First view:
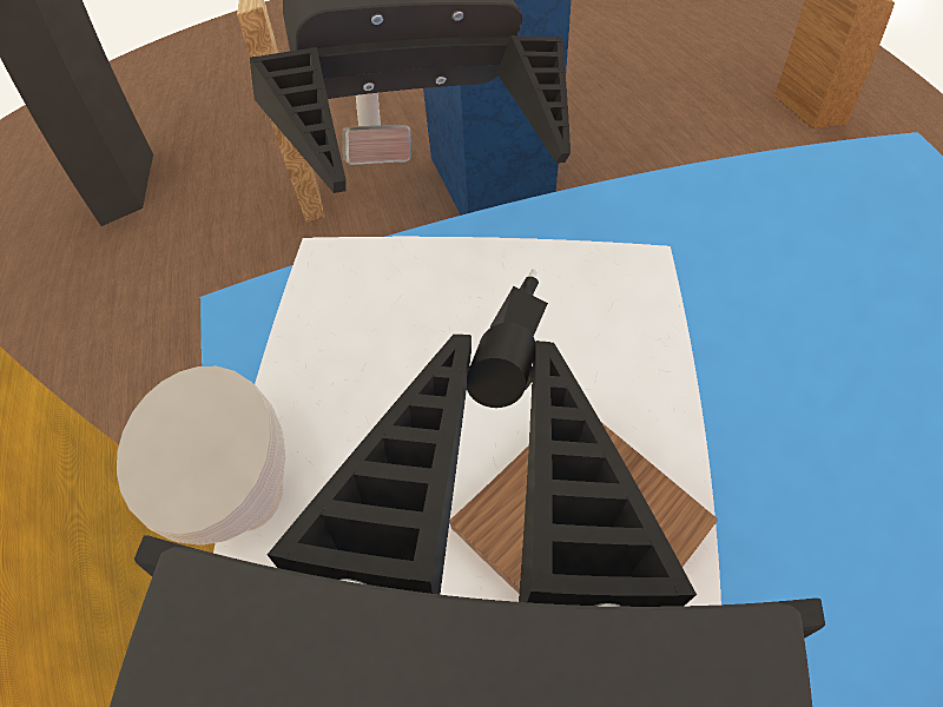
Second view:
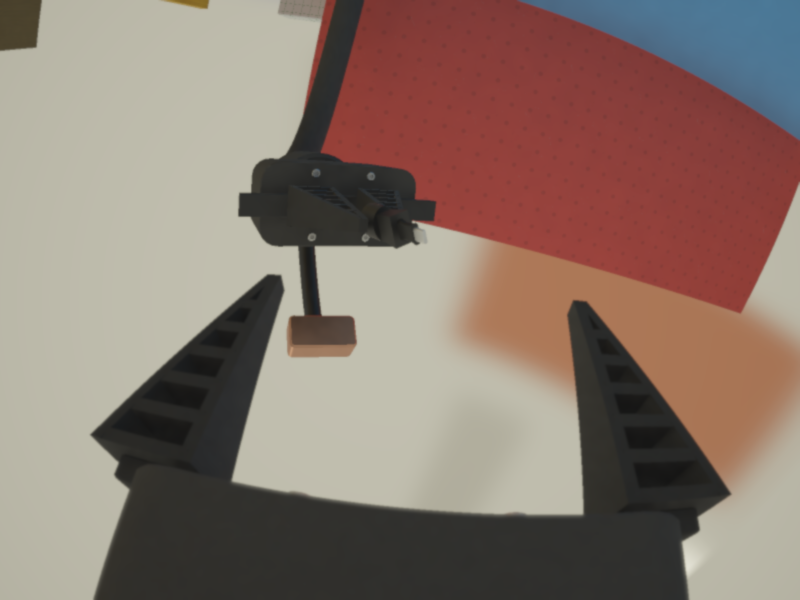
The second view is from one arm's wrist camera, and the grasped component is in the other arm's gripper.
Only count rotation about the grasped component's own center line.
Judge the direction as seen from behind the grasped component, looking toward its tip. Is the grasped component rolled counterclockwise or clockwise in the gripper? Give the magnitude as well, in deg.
Clockwise, 20°
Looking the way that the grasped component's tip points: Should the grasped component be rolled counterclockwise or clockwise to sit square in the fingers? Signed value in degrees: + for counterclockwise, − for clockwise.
20
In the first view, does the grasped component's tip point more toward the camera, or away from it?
Away
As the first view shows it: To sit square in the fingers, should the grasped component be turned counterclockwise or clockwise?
Counterclockwise
